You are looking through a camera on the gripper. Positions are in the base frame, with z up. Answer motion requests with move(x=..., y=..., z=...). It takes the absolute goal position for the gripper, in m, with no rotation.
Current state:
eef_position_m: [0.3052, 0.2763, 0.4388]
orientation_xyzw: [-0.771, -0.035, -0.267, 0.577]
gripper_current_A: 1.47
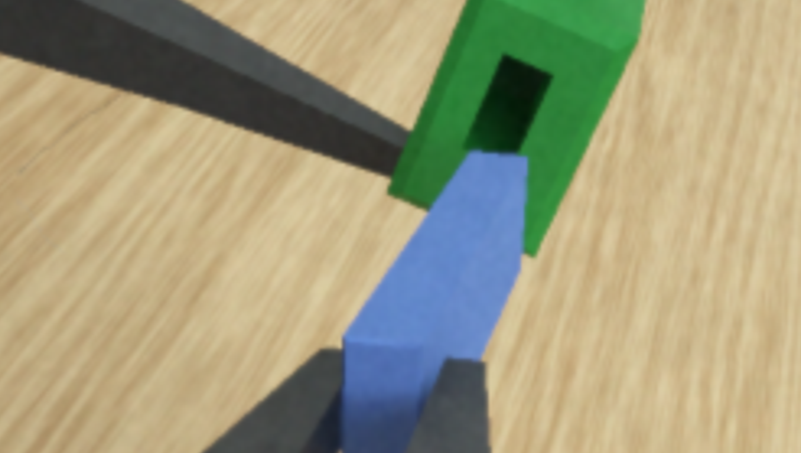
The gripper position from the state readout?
[0.3052, 0.2763, 0.4388]
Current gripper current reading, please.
1.47 A
